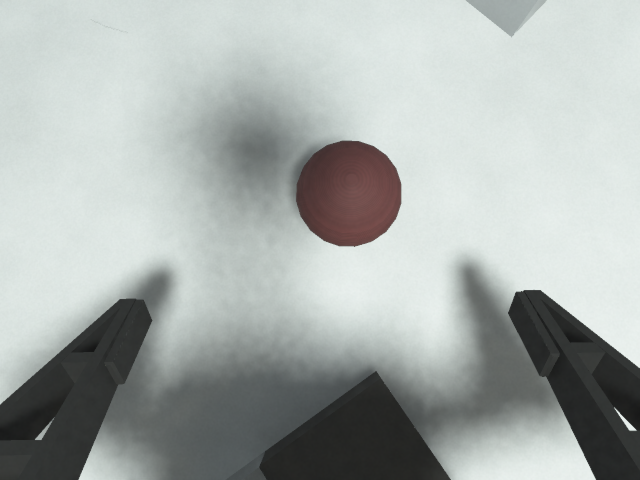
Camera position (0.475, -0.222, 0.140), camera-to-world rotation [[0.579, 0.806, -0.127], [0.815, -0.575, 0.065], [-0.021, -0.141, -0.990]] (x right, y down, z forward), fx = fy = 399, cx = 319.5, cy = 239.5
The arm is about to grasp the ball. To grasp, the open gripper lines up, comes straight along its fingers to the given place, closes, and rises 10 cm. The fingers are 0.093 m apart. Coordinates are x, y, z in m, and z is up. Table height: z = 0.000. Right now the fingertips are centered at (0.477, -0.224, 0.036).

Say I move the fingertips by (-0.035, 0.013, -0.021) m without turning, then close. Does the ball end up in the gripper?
Yes.

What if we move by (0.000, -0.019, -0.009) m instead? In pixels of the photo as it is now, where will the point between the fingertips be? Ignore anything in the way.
(272, 345)

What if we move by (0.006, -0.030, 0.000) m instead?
(246, 395)

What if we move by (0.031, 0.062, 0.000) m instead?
(595, 264)
